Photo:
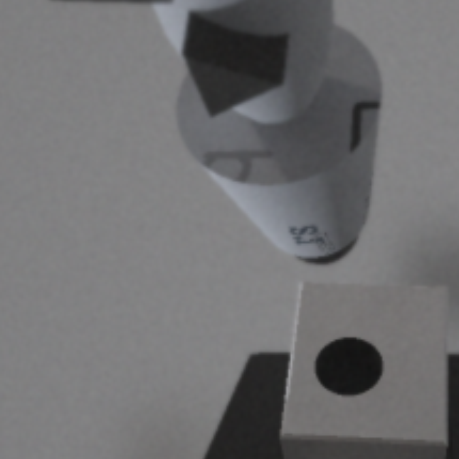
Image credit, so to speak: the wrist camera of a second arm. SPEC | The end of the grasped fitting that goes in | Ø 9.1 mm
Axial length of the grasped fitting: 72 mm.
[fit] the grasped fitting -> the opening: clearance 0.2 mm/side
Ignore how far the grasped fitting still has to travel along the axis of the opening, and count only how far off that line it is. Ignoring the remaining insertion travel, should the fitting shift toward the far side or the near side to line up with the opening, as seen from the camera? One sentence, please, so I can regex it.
It should shift toward the near side.

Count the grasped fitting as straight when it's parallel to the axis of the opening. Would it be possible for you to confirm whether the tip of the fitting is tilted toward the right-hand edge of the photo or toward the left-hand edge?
It is tilted toward the right-hand edge.

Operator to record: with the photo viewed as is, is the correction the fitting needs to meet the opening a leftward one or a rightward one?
Rightward

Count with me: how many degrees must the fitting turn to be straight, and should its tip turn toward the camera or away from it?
10 degrees, toward the camera.

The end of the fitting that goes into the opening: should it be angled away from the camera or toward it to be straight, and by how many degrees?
Toward the camera, 10°
